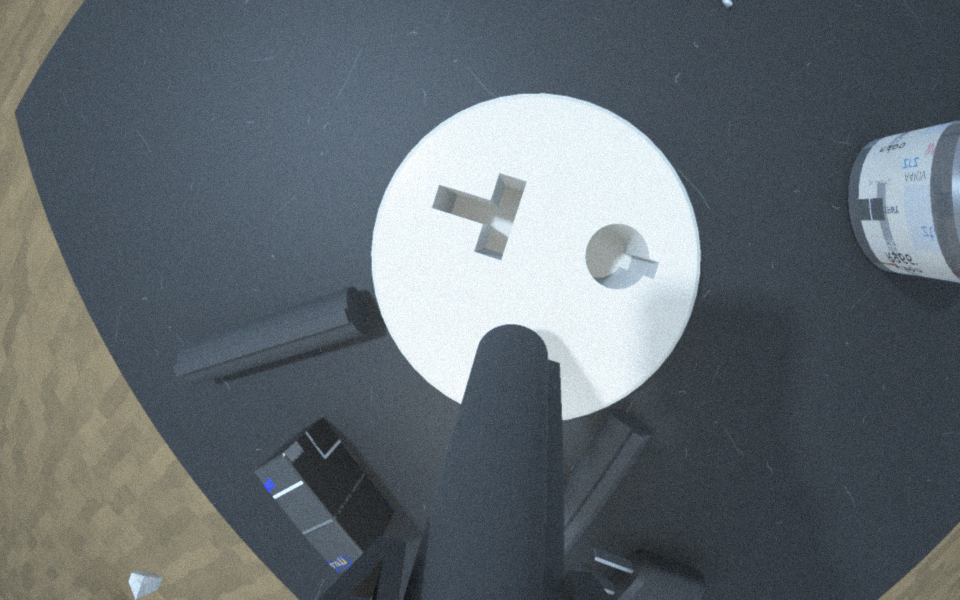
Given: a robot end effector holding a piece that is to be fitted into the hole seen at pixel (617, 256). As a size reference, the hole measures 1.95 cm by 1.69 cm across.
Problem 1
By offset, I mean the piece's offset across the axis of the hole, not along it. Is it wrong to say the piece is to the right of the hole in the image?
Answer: Yes
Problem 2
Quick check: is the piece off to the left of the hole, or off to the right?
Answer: It's off to the left.
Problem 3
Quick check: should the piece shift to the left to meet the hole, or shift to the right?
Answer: It should shift to the right.
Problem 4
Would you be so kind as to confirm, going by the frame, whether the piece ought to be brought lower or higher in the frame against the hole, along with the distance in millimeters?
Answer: Higher, 22.5 mm
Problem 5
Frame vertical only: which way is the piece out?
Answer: Toward the bottom
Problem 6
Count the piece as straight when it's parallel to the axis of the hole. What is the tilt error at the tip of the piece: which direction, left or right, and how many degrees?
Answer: Right, 2°
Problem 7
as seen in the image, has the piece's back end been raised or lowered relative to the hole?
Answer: it's been lowered.
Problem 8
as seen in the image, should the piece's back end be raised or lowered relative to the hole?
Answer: it should be raised.
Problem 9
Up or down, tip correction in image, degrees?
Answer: Down 14°
